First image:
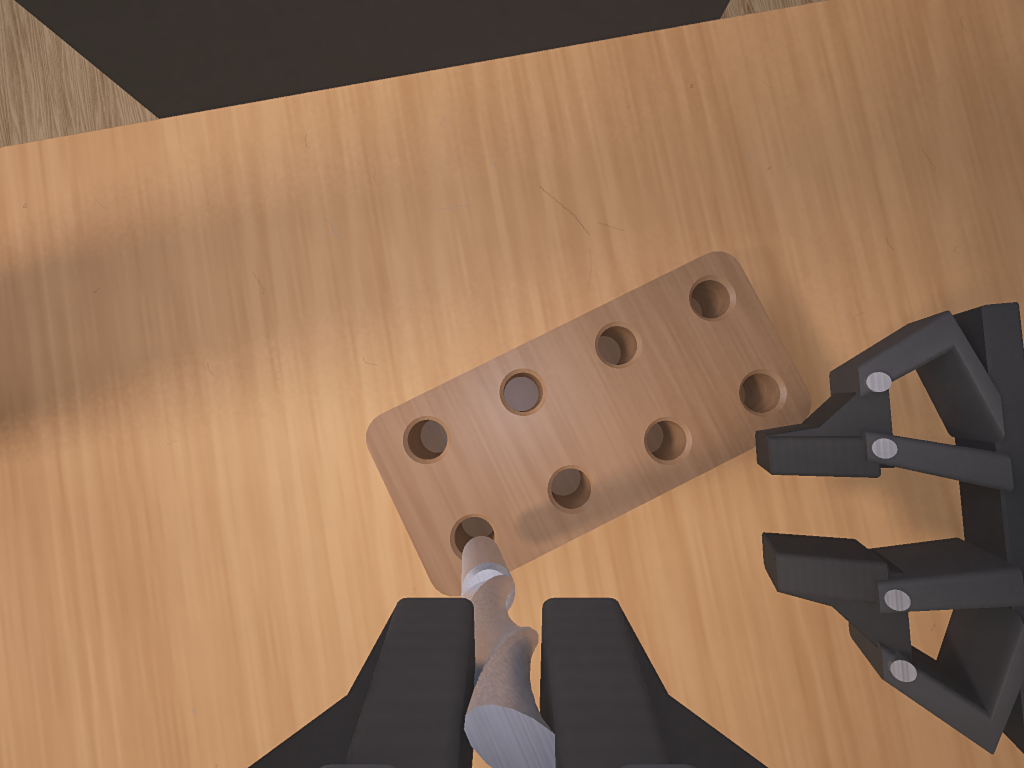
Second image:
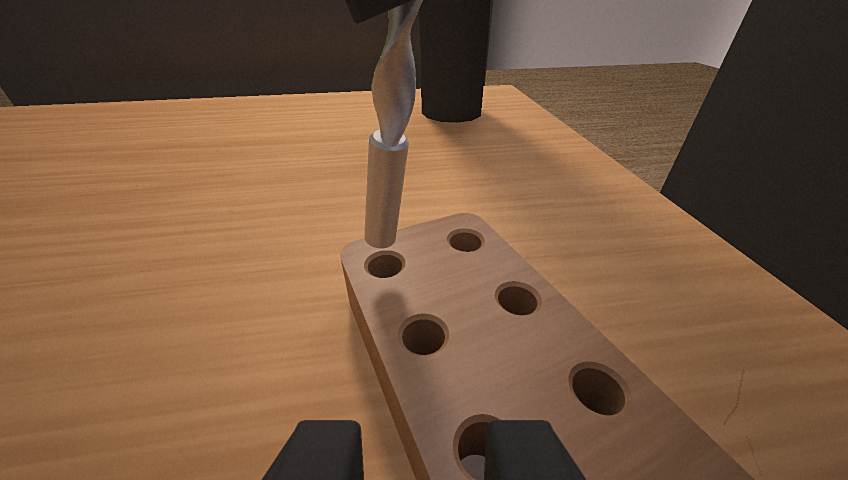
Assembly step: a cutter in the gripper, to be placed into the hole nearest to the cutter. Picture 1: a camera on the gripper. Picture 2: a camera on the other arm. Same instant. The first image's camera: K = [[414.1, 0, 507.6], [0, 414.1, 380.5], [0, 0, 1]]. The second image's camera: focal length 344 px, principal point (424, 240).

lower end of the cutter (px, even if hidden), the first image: (481, 555)
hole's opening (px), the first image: (474, 538)
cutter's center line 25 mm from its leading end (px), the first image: (485, 574)
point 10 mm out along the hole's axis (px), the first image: (471, 548)
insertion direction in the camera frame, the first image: [0.00, 0.06, 1.00]
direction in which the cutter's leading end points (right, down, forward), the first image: [-0.10, 0.22, 0.97]
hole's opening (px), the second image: (384, 263)
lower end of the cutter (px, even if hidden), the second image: (379, 239)
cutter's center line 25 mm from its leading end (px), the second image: (385, 182)
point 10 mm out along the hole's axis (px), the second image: (382, 243)
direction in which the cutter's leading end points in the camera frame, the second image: [-0.15, 0.71, 0.69]
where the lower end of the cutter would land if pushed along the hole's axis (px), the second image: (382, 269)
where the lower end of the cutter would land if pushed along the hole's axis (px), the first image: (483, 539)
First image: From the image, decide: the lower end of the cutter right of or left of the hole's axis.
right
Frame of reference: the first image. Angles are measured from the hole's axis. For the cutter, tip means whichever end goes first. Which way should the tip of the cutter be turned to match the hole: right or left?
Right
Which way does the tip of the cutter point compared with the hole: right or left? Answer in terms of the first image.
Left
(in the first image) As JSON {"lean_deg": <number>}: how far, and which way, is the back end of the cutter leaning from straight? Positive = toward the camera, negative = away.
{"lean_deg": 10}
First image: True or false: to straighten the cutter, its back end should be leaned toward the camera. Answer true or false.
false
